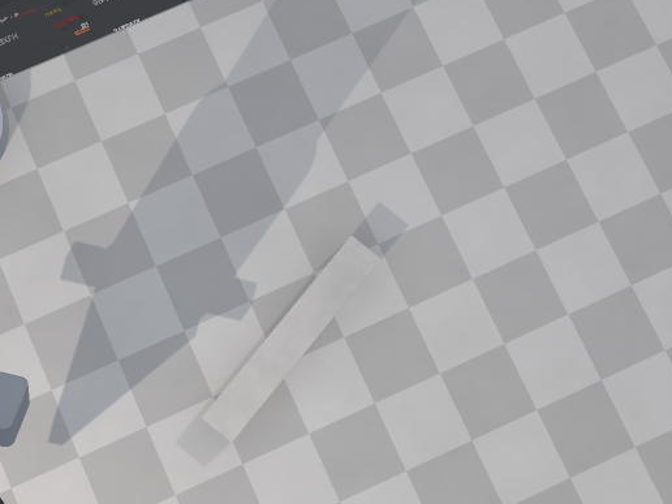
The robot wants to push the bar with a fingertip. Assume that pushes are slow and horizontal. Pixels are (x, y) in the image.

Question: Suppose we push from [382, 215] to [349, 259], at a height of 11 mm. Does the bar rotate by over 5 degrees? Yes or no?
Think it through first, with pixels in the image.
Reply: In the image, it goes mostly down.
The center of mass is at [292, 337].
The push's line passes through the center of mass.
Pushing down, through the center of mass, slides it with almost no turn.
Answer: No
